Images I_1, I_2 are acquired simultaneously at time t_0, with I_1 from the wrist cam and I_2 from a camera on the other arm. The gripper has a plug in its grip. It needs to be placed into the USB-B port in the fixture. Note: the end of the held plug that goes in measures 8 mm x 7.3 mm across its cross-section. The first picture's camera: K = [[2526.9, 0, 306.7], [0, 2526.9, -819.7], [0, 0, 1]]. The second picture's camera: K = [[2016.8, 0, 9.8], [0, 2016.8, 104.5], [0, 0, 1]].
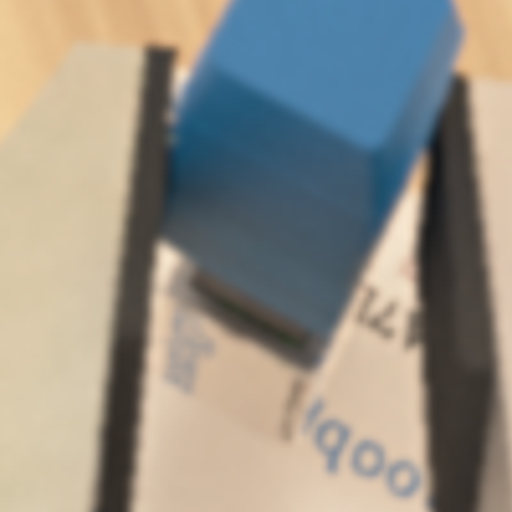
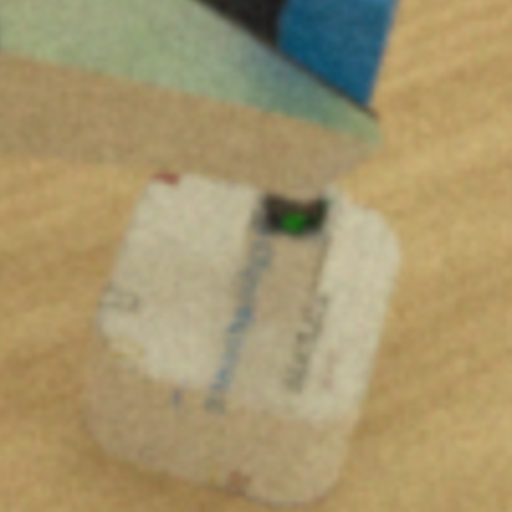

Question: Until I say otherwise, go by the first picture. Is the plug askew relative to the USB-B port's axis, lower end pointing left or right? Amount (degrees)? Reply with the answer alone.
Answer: 0.5° left
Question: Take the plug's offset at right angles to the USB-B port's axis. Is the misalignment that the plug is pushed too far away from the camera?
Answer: No
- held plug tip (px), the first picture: (271, 260)
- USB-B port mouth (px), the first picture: (272, 263)
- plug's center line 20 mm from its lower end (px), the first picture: (299, 156)
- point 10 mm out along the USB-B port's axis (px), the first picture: (284, 214)
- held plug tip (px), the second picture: (294, 193)
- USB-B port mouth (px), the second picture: (296, 209)
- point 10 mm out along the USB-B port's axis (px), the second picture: (310, 157)
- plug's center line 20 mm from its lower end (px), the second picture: (322, 86)
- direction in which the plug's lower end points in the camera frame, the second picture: [-0.07, 0.69, 0.72]
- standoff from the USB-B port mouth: 2.8 mm
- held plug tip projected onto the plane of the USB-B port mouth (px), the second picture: (291, 207)
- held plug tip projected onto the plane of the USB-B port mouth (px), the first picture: (268, 274)
